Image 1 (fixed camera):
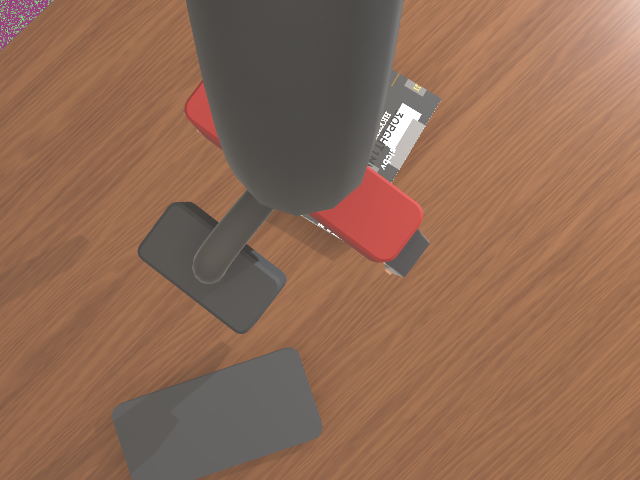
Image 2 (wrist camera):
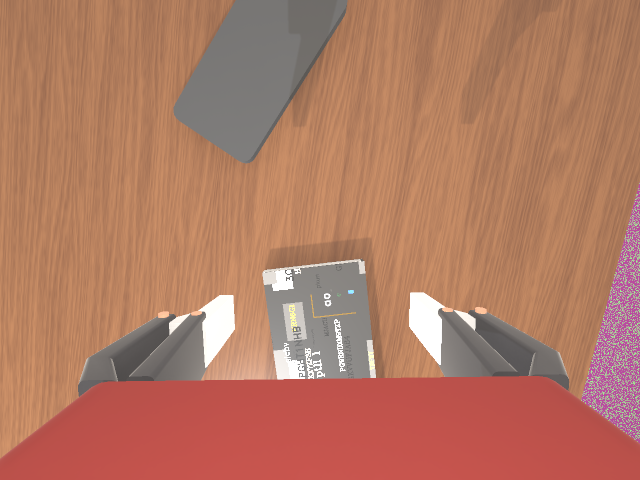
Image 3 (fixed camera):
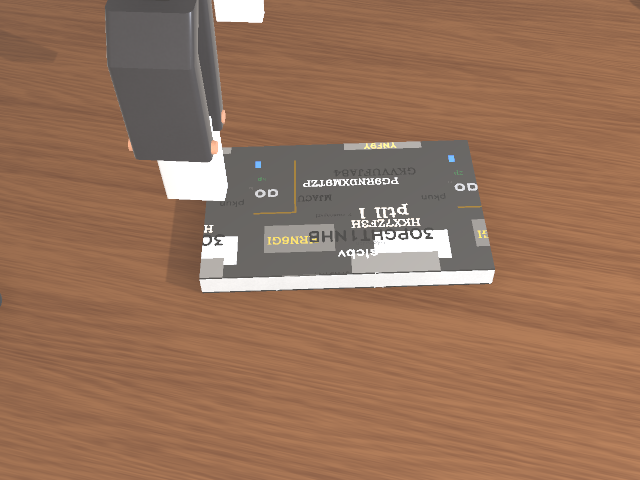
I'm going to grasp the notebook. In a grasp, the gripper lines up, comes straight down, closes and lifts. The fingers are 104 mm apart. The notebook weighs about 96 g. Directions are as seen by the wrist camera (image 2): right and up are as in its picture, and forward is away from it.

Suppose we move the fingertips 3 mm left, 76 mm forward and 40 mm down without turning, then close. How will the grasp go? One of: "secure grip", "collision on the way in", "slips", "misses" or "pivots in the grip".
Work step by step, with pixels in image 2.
Open fingertips: (257, 336) and (378, 335)
Their height above the table: 3 mm
Way in: clear.
The fingers overlap it by 8 mm from their tips.
Width at the pads: 84 mm
Once gripped, the pads press on it about 5° from head-on.
Weight: about 96 g
Center of mass: (322, 339), 2 mm horizontally from the middle of where it's gripped
The pads can hold that.
Answer: secure grip

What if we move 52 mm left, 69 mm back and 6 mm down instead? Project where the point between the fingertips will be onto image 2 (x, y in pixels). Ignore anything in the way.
(174, 377)

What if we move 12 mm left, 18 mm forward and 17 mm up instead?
(302, 278)
